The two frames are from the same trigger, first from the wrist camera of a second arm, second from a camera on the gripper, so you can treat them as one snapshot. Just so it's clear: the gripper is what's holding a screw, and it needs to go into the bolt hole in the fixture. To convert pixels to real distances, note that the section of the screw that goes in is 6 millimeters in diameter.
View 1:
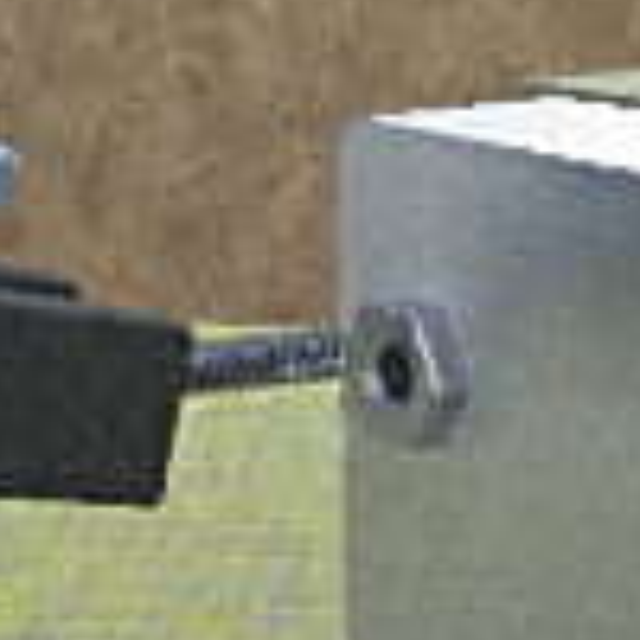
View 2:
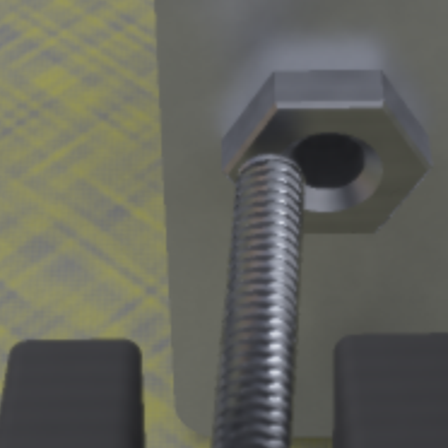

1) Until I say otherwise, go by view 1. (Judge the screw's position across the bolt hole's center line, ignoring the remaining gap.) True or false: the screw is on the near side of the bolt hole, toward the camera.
False

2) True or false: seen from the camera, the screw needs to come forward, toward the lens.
True

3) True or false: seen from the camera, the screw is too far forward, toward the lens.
False

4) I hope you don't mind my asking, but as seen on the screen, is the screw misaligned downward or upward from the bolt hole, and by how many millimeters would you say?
Upward, 3.7 mm

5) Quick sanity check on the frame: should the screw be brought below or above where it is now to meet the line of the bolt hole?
Below

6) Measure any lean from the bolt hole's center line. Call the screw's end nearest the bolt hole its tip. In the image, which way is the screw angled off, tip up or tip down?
Tip down

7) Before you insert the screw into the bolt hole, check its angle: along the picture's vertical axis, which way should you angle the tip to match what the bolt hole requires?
Up

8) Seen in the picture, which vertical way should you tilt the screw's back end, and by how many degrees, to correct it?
Down, 4°

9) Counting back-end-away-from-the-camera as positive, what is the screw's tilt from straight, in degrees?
3 degrees

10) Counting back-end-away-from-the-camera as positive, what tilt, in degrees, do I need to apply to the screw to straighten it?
-3 degrees

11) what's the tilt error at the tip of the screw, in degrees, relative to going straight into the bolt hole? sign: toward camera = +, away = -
+3°
